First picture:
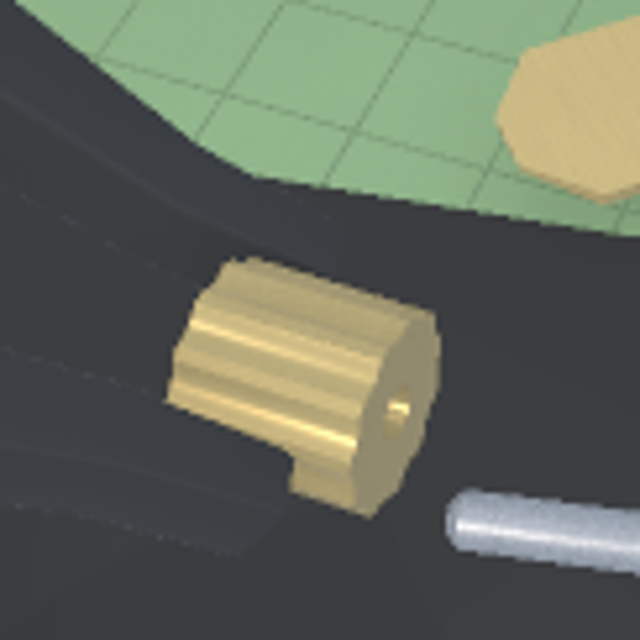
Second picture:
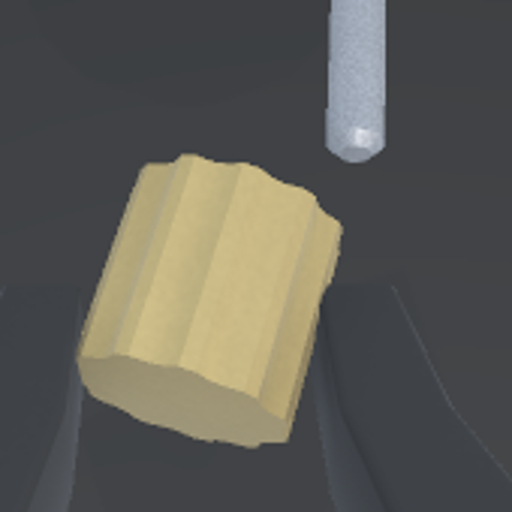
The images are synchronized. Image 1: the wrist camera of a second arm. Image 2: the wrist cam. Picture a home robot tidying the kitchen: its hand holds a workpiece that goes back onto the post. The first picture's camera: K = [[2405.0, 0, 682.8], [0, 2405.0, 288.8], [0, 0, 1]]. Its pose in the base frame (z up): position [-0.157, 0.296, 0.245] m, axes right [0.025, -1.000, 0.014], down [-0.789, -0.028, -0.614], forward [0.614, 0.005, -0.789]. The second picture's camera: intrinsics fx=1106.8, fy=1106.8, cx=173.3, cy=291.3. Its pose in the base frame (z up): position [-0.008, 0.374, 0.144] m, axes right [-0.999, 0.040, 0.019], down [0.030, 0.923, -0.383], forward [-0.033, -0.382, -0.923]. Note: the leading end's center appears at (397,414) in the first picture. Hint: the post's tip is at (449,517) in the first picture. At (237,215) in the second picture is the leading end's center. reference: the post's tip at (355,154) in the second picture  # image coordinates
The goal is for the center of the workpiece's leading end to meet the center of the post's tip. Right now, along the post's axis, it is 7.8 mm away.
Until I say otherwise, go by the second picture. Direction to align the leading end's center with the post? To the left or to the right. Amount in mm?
right, 11.6 mm
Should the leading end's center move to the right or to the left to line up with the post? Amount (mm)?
right, 11.6 mm
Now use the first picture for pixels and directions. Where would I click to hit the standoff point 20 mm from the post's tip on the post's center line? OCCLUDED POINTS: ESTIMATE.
(250,491)
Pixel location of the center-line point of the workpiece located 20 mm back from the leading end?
(220,357)
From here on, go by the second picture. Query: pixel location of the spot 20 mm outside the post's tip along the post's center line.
(351,337)
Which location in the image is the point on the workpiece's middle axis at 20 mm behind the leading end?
(178,400)
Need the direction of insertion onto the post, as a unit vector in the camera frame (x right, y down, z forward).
[0.08, -0.92, 0.38]
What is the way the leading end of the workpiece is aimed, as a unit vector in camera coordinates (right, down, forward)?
[0.29, -0.89, 0.36]
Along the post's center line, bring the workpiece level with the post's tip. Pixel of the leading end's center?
(241,147)
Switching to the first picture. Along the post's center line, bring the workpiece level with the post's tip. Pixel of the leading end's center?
(473,424)
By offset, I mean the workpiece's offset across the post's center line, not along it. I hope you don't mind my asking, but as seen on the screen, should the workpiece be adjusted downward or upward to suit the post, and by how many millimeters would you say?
Downward, 9.5 mm
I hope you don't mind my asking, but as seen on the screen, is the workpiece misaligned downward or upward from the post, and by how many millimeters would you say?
Upward, 9.5 mm
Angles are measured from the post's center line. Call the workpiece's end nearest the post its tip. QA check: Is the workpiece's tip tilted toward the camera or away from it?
The tip is tilted 7° toward the camera.
